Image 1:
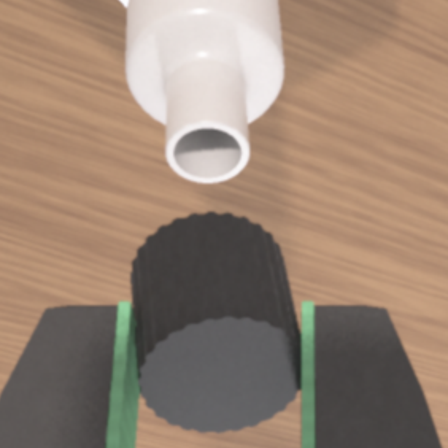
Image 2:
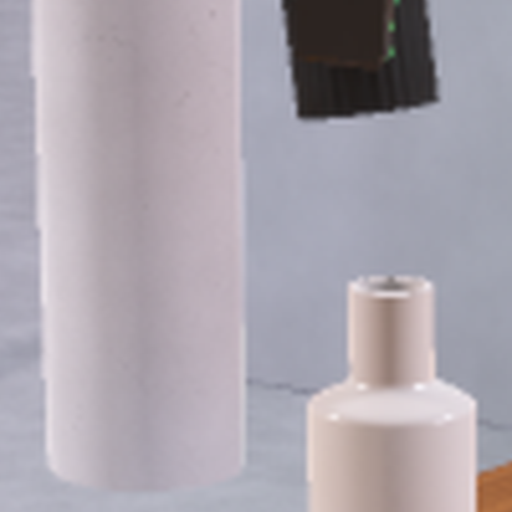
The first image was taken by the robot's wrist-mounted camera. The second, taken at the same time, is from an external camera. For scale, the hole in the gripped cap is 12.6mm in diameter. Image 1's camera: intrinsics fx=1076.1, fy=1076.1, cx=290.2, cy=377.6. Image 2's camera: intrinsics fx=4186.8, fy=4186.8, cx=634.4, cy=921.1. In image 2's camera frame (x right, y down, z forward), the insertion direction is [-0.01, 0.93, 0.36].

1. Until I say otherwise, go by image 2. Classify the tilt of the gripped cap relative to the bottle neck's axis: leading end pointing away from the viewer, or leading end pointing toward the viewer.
toward
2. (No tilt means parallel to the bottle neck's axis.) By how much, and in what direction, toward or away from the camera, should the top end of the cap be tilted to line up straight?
6° toward the camera
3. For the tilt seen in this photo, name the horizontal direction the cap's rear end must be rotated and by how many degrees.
Right, 7°
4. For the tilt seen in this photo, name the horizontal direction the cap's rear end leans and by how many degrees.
Left, 7°
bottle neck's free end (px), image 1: [207, 153]
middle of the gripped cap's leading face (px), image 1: [208, 272]
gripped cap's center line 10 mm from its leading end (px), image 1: [216, 331]
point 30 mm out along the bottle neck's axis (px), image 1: [213, 332]
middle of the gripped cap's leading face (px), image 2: [368, 109]
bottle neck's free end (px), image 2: [391, 285]
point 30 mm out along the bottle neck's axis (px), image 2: [389, 56]
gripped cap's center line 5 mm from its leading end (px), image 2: [363, 70]
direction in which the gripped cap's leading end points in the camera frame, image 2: [0.12, 0.96, 0.27]
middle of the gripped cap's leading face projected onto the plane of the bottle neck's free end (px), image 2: [370, 285]
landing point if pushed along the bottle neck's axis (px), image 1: [204, 138]
